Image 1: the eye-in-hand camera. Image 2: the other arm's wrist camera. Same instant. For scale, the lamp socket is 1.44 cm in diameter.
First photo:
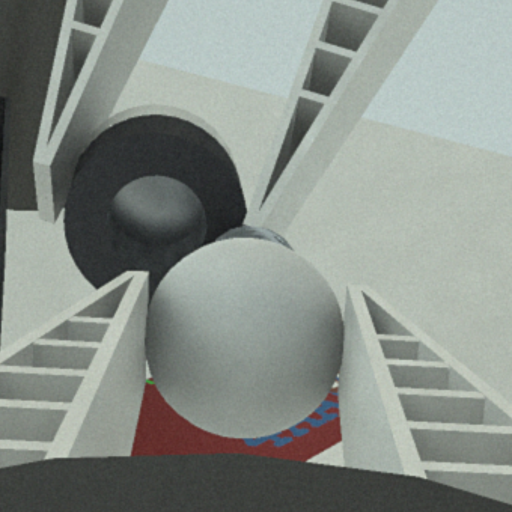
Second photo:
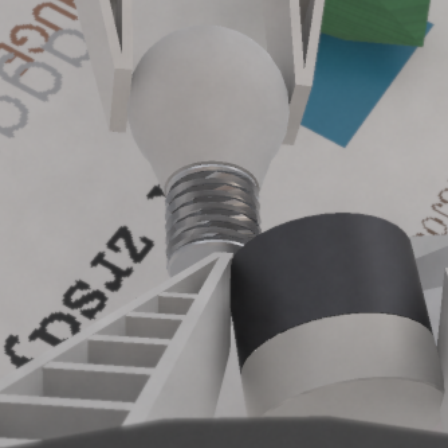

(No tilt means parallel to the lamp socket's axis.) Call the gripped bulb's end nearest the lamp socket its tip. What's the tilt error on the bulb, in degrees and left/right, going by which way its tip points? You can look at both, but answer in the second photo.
5° left
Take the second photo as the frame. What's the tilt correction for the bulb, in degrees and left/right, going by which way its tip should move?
5° right
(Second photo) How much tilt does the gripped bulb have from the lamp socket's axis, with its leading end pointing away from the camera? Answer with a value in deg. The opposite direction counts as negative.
-2
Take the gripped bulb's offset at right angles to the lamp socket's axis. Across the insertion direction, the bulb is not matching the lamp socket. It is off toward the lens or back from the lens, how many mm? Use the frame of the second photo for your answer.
Back from the lens, 2 mm.
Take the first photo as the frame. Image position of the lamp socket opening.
(156, 224)
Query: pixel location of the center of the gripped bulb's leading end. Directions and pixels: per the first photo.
(251, 269)
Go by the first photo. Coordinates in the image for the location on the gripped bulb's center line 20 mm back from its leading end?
(247, 313)
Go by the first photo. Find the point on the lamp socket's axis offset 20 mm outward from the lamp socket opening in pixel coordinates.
(156, 264)
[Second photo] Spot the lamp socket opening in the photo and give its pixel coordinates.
(320, 267)
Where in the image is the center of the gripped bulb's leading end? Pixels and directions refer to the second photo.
(215, 270)
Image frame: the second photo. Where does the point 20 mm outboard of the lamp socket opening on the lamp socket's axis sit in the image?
(297, 152)
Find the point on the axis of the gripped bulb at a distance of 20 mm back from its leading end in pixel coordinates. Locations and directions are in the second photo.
(210, 158)
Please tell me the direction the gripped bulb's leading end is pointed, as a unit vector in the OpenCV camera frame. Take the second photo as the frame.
[0.10, 0.88, -0.47]
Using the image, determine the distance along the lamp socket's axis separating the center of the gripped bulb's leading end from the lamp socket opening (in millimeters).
3
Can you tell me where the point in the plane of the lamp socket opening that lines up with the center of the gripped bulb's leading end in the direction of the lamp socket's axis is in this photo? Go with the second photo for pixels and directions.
(218, 289)
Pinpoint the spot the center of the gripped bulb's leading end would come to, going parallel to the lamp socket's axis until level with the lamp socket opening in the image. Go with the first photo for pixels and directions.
(249, 263)
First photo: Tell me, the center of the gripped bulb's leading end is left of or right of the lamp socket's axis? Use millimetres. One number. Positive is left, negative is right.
-13
